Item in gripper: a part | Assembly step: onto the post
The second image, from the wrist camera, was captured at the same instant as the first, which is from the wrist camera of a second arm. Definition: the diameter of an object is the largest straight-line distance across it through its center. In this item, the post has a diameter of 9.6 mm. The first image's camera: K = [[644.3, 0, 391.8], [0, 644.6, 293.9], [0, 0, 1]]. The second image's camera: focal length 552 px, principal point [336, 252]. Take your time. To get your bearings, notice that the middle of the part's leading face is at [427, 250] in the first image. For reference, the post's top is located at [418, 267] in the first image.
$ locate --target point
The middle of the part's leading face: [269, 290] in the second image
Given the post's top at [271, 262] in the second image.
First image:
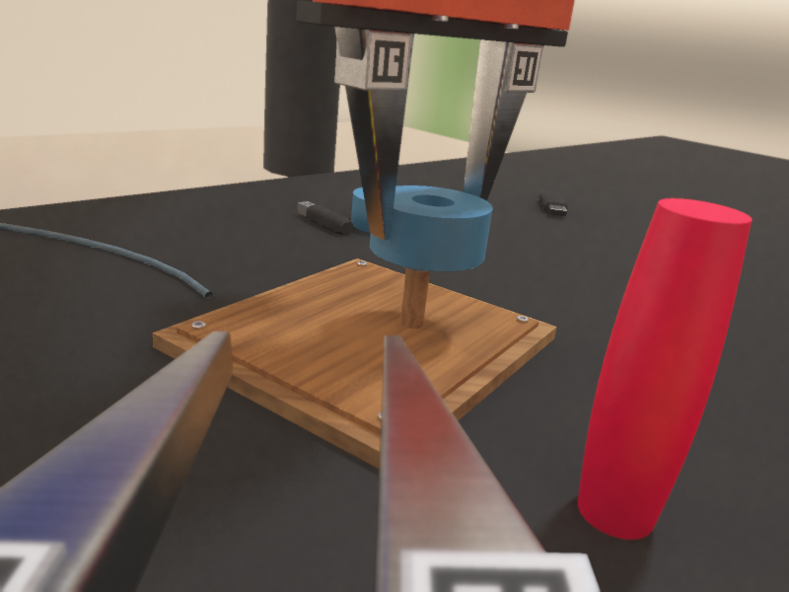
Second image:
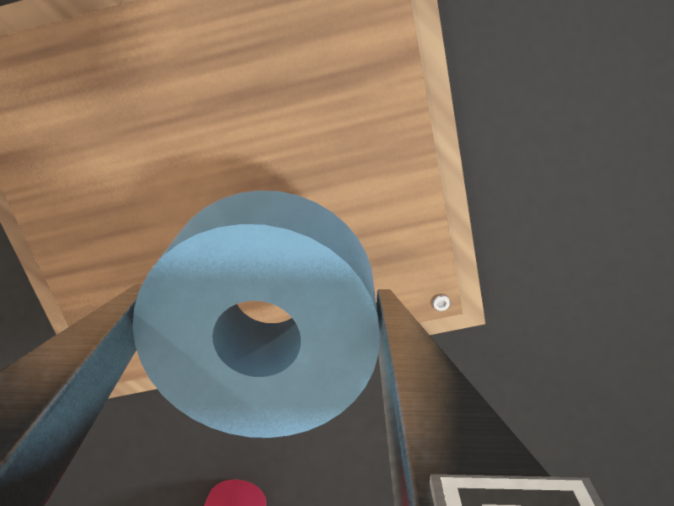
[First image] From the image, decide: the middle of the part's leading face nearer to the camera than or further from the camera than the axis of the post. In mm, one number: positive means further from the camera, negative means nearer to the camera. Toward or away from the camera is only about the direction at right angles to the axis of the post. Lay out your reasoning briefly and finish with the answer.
The first image: leading end at [427, 250], post at [418, 267]
The second image: leading end at [269, 290], post at [271, 262]
Let g be the gap along the axis, d the offset away from the first image's camera, and s the offset to the right in the first image
s ≈ 2.6 mm
In the first image it looks 6.7 mm out along the axis: 0.94 g + 0.34 d = 6.7
In the second image it looks 5.9 mm out along the axis: 0.42 g - 0.79 d + 0.45 s = 5.9
Solving: g = 7.8 mm, d = -1.8 mm
Answer: -1.8
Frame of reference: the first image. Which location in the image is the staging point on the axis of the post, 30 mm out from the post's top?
[427, 192]
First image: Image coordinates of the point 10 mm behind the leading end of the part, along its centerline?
[430, 226]
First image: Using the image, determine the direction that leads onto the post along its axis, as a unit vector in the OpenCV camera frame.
[-0.10, 0.92, 0.39]
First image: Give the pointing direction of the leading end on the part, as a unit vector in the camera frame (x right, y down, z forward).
[-0.09, 0.92, 0.39]
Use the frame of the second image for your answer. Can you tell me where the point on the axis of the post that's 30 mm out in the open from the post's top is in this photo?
[252, 331]
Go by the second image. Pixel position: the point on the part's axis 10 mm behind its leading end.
[263, 313]
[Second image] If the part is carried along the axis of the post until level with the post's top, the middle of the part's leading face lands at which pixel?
[273, 275]
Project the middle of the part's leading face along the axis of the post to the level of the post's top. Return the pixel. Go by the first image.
[424, 269]
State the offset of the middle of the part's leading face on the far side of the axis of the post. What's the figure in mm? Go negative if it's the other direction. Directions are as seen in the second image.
+2.9
